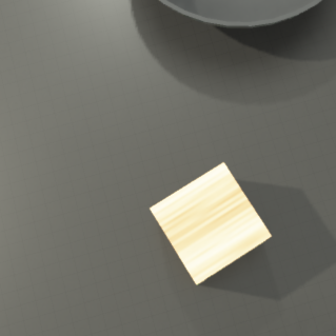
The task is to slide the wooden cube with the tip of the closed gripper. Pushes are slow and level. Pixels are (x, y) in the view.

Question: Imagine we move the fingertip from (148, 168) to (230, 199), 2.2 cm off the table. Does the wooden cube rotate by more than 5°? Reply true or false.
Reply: true
